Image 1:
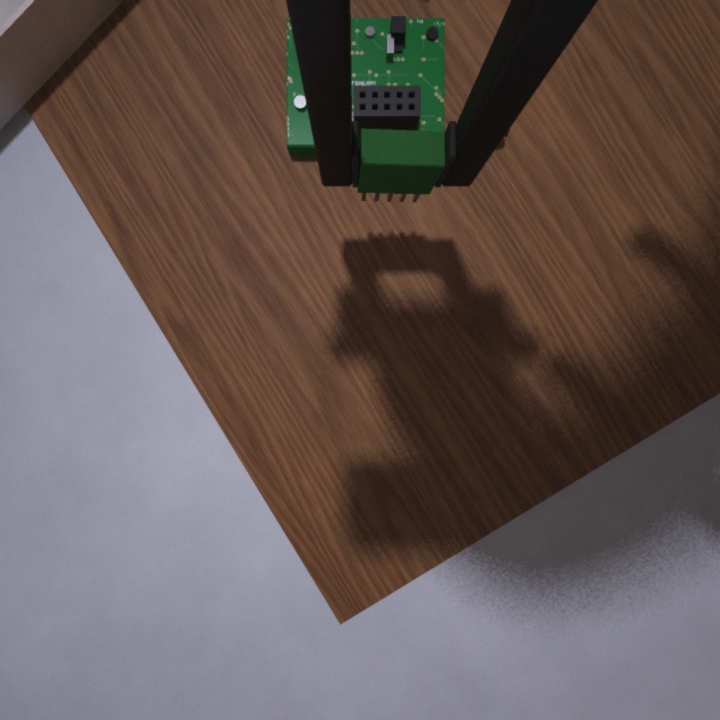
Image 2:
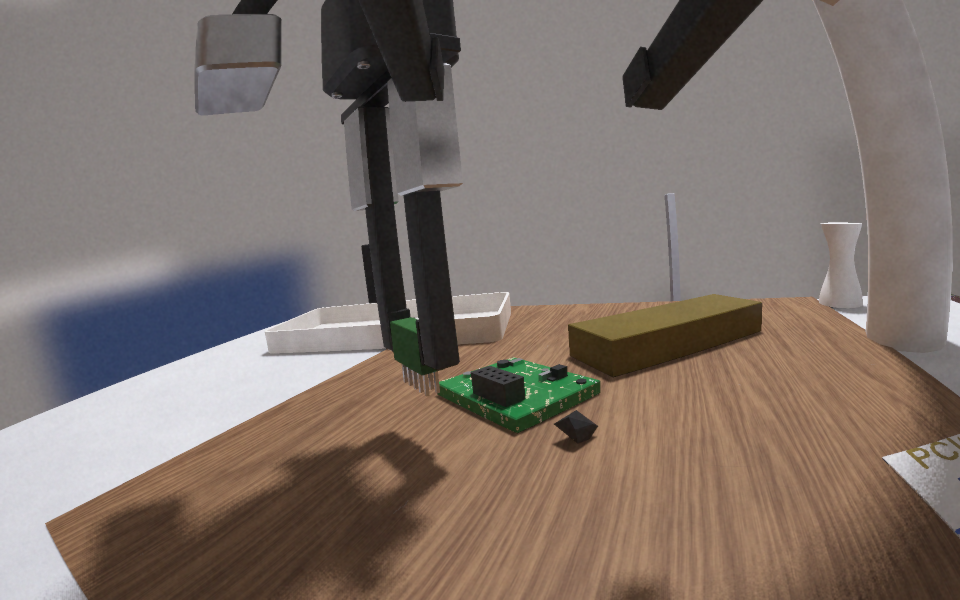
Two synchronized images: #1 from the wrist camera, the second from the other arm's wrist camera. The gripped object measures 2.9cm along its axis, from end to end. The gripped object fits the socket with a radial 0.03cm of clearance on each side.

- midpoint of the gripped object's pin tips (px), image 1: (388, 193)
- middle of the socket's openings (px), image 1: (387, 100)
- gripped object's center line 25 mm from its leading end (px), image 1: (401, 154)
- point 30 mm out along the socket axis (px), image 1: (396, 30)
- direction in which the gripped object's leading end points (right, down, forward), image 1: [-0.05, 0.02, 1.00]
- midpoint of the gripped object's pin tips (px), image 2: (421, 387)
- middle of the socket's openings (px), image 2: (496, 374)
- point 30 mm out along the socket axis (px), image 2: (490, 315)
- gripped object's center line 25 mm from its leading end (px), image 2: (415, 332)
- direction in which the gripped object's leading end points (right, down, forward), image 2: [0.06, 0.98, 0.20]
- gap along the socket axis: 6 mm
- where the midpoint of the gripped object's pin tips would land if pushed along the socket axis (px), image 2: (423, 399)
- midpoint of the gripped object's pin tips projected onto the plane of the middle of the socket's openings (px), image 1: (387, 200)
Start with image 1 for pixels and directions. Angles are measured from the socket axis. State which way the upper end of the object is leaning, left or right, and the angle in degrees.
Right, 3 degrees
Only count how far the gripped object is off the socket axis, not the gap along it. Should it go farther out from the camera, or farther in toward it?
Farther out from the camera, 41 mm.
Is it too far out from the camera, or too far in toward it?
Too far in toward the camera, 41 mm.
